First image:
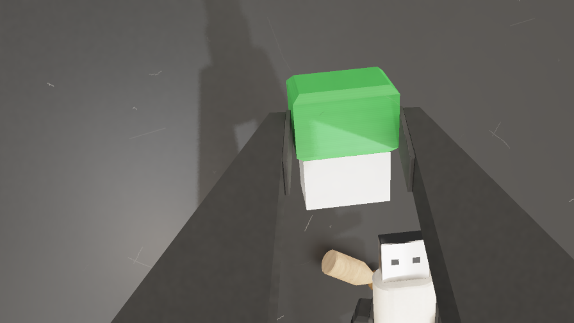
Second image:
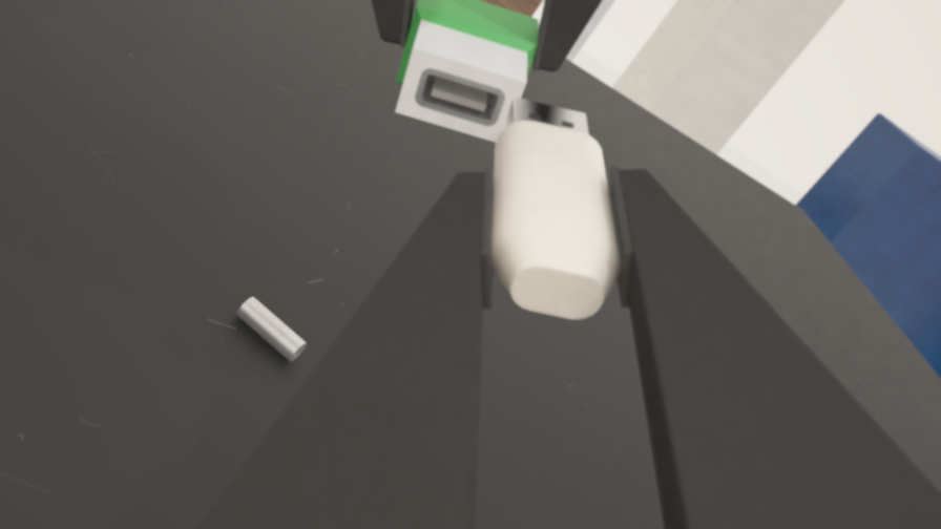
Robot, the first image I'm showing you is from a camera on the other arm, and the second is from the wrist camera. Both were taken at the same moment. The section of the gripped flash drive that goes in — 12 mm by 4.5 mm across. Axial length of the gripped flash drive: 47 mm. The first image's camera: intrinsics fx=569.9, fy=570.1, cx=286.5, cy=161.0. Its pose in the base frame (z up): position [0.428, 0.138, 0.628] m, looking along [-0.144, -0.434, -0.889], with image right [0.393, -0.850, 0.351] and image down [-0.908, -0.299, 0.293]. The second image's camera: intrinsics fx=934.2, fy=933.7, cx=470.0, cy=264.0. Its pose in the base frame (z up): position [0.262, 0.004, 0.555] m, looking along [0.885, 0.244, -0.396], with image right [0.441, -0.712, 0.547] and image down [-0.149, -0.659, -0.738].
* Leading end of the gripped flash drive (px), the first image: [403, 236]
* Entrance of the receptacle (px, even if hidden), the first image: [343, 192]
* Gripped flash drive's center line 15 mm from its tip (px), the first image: [404, 284]
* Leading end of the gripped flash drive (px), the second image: [546, 116]
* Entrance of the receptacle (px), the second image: [459, 97]
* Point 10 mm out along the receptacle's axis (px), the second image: [455, 123]
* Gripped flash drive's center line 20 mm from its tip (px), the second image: [550, 180]
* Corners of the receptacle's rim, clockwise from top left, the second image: [428, 73], [499, 95], [490, 121], [420, 100]
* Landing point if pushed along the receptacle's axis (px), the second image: [545, 88]
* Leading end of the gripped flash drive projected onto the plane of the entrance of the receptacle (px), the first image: [404, 199]

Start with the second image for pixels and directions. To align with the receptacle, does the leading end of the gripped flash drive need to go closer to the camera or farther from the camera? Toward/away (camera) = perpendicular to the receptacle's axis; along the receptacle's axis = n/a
Farther

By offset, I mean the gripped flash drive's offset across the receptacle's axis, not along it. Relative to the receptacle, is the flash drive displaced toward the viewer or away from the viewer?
Toward the viewer

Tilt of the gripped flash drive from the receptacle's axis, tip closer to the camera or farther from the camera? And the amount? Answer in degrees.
0°

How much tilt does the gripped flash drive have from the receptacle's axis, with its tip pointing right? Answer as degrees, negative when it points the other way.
-2

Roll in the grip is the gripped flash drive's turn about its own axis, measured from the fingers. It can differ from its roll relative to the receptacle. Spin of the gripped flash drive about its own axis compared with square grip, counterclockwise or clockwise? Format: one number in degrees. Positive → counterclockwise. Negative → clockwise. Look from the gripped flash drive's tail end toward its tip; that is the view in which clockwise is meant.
-16

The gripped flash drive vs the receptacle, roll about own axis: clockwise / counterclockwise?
Counterclockwise

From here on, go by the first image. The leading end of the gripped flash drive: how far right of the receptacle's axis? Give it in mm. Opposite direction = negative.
+14.4

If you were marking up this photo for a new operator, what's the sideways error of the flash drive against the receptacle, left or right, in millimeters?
Right, 14.4 mm
